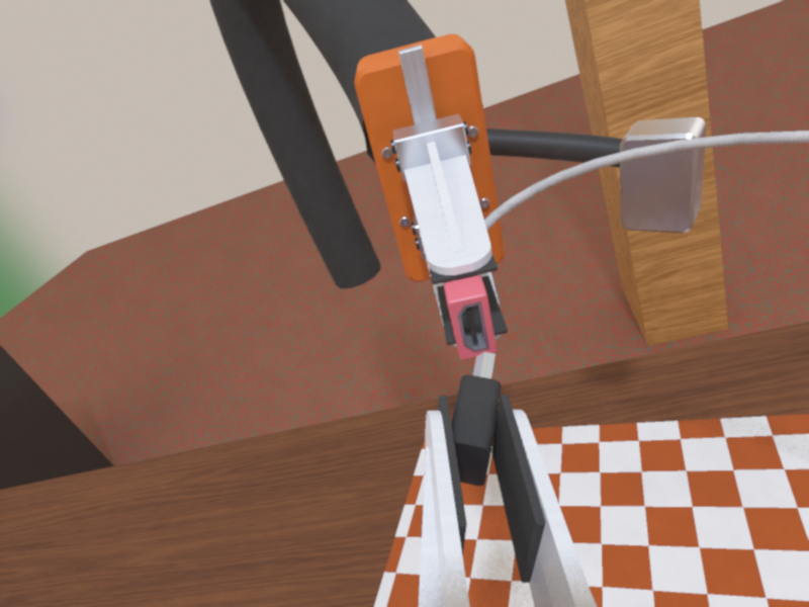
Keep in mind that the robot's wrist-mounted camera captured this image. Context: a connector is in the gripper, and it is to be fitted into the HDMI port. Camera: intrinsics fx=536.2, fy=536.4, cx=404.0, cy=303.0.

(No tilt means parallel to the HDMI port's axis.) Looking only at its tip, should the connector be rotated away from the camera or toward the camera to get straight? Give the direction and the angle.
Away from the camera, 5°
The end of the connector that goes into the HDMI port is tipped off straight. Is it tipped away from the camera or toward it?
toward
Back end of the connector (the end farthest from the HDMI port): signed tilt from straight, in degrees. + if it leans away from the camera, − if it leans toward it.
5°
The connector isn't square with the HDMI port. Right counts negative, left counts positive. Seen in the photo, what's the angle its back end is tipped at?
18°
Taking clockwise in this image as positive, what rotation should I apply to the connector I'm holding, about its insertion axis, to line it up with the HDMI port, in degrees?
-14°
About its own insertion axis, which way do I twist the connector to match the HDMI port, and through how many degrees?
Counterclockwise, through 14 degrees.
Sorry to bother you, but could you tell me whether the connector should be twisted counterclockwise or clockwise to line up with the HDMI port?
Counterclockwise
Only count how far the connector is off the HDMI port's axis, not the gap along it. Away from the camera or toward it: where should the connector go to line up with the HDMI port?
Toward it
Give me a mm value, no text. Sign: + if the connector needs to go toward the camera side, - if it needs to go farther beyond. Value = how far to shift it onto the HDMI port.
4.7
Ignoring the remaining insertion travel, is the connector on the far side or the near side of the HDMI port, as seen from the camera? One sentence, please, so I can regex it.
It is on the far side.
